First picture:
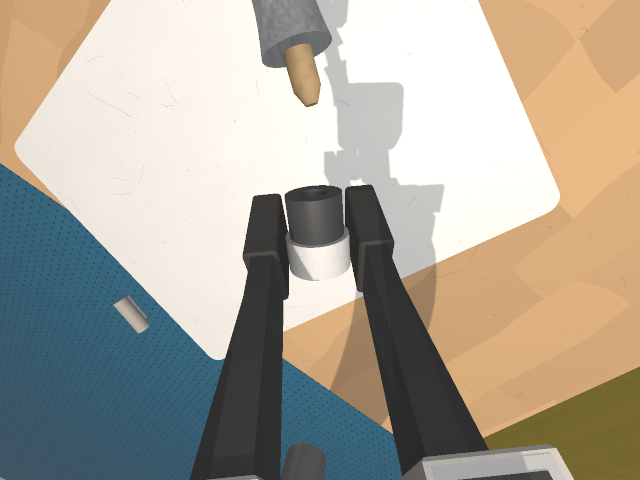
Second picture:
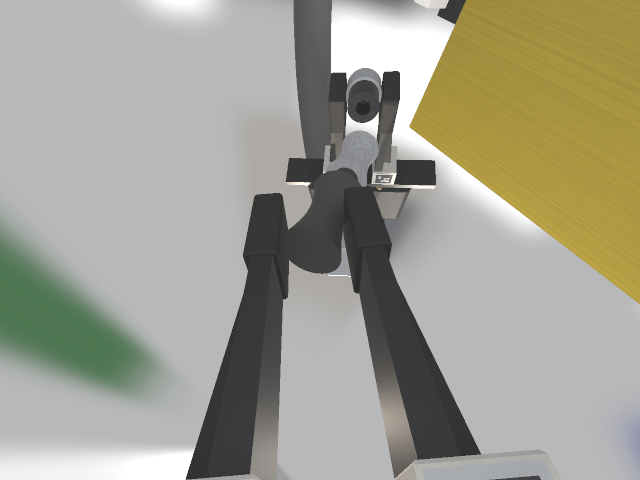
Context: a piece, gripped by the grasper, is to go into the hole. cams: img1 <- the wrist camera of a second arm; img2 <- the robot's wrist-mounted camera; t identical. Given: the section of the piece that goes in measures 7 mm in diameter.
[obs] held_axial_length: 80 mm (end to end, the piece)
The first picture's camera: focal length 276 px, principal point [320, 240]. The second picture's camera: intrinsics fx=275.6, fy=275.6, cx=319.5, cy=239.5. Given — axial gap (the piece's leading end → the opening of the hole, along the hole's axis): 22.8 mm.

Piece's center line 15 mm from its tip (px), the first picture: [293, 36]

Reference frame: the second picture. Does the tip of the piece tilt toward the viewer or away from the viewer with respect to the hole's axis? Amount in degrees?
Away, 10 degrees
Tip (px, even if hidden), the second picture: [365, 138]
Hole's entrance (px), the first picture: [313, 192]
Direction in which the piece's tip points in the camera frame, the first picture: [0.28, 0.92, 0.27]

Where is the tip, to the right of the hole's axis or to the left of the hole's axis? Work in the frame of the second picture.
Right

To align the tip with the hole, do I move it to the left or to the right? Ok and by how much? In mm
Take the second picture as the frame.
Left, 2 mm
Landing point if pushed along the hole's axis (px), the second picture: [366, 113]
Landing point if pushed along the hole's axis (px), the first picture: [319, 194]
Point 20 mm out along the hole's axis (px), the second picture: [362, 129]
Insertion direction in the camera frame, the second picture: [0.11, -0.80, 0.59]

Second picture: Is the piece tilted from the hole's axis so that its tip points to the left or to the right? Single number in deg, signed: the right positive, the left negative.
11
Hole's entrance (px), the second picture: [363, 108]
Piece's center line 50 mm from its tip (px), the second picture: [337, 195]
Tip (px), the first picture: [311, 104]

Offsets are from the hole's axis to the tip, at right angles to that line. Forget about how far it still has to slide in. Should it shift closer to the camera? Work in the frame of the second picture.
Yes

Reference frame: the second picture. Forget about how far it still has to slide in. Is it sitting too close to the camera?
No

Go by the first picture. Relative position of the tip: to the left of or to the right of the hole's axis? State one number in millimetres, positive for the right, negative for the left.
2
